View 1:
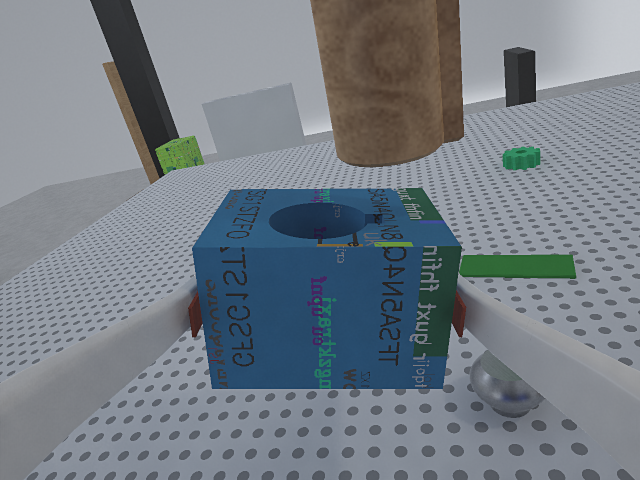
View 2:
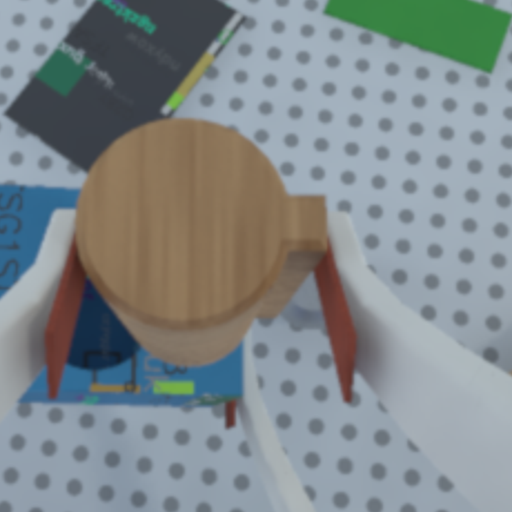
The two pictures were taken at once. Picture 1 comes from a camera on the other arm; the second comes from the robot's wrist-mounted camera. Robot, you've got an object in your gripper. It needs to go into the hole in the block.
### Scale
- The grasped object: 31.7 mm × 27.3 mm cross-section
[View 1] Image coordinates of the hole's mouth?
(318,219)
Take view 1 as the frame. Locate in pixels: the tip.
(389,150)
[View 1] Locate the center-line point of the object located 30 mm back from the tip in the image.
(374,22)
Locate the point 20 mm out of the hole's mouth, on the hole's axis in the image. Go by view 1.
(317,146)
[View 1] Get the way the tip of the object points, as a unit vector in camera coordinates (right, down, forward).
[0.18, 0.88, 0.44]
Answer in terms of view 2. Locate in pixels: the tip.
(189,300)
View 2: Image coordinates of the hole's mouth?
(94,308)
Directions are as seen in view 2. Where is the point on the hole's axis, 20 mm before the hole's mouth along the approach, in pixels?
(101,293)
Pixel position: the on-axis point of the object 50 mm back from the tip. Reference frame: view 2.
(186,264)
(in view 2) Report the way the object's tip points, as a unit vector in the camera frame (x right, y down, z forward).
[0.02, 0.24, 0.97]
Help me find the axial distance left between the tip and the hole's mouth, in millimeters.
19 mm
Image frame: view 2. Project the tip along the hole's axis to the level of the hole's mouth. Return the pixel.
(176,314)
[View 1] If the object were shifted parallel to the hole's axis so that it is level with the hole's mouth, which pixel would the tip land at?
(385,219)
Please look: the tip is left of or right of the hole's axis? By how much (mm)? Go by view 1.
right, 19 mm
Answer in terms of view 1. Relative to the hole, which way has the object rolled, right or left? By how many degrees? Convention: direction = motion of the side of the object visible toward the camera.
right, 0.4°
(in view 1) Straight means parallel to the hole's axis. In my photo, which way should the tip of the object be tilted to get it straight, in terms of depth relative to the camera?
Toward the camera
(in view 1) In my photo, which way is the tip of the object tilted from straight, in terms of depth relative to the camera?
Away from the camera
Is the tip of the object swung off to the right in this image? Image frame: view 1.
Yes.
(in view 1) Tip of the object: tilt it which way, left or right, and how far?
9.7° to the left
